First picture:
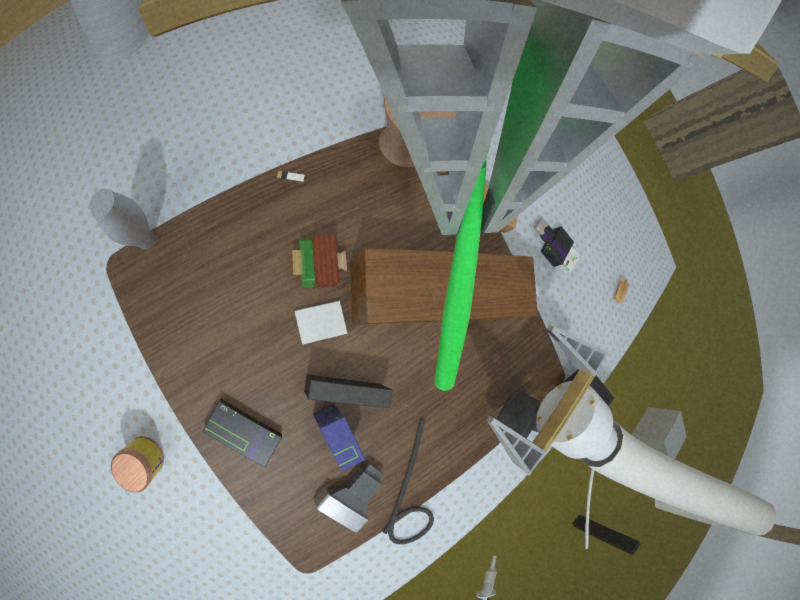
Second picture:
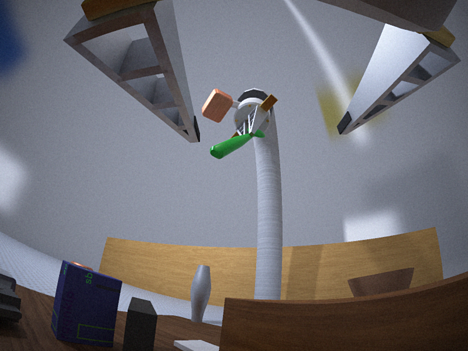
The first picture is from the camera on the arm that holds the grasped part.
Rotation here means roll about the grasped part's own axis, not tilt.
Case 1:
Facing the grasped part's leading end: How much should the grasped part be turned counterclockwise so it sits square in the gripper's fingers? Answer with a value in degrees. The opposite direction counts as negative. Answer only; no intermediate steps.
-16.8
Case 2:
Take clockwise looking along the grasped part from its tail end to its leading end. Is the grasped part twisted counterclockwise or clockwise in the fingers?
Clockwise
